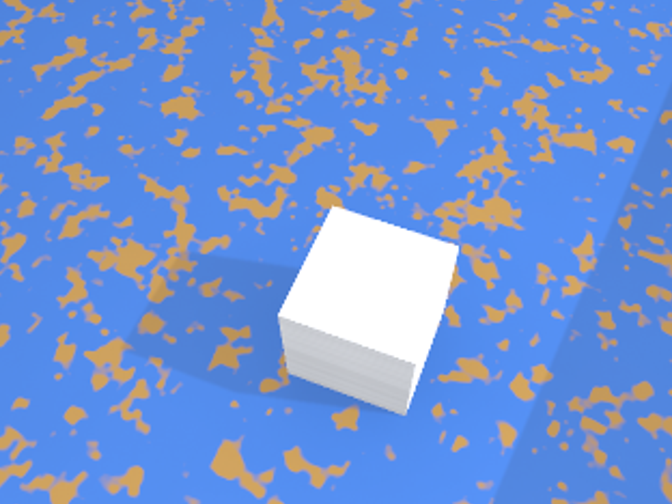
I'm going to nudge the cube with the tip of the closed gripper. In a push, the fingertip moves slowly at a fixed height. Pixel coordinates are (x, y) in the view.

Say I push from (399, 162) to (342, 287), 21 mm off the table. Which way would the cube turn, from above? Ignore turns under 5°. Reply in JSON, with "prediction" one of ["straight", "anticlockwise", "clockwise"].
{"prediction": "anticlockwise"}

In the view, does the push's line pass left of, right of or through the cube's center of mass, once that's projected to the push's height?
Left of it

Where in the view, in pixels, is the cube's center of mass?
(369, 312)

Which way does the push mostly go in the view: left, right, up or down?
down
